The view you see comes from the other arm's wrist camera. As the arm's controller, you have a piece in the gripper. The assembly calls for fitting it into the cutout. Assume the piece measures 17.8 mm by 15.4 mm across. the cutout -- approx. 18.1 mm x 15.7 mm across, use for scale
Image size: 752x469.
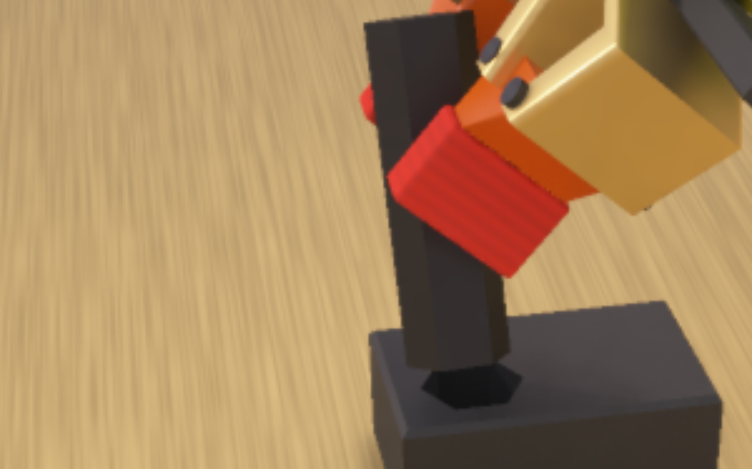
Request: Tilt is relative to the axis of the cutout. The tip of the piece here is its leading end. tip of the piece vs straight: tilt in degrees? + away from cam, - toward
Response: -19°

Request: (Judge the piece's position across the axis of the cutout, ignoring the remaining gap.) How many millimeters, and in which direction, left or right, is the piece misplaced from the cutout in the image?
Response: 2.2 mm, left

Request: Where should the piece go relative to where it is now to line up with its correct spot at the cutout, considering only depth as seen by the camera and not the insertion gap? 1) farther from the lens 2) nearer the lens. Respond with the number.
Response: 1

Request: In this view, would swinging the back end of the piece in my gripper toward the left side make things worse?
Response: Yes

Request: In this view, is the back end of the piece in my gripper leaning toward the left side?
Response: Yes

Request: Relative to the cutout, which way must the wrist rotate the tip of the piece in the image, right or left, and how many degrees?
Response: Left, 6 degrees
